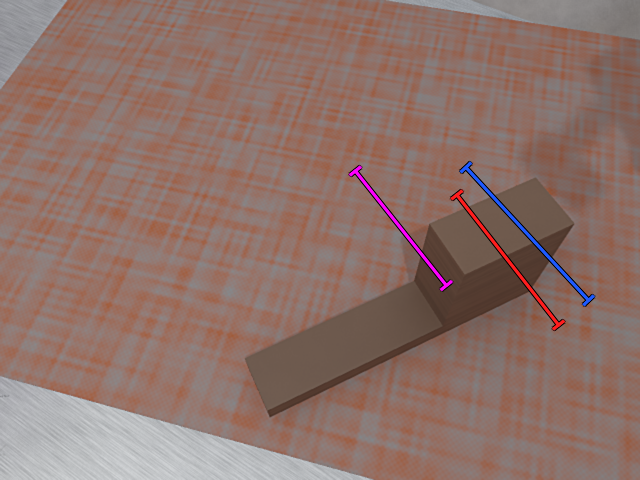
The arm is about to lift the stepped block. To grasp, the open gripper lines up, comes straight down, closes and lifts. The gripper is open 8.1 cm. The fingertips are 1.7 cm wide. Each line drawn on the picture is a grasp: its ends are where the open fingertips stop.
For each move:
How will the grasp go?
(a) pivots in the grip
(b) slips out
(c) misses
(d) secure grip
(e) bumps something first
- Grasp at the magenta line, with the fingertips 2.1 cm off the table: e
